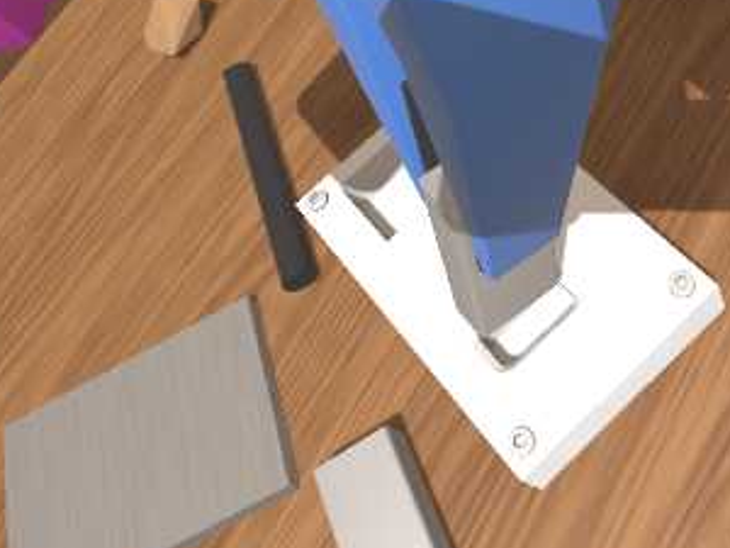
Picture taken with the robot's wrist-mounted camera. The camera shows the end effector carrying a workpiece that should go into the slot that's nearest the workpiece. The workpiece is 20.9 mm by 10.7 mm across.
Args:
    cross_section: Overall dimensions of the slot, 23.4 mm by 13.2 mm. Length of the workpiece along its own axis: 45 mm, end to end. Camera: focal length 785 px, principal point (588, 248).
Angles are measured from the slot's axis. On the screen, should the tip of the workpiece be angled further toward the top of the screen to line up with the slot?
Yes
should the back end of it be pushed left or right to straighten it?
left
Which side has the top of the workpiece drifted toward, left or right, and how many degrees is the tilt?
Right, 14.9°
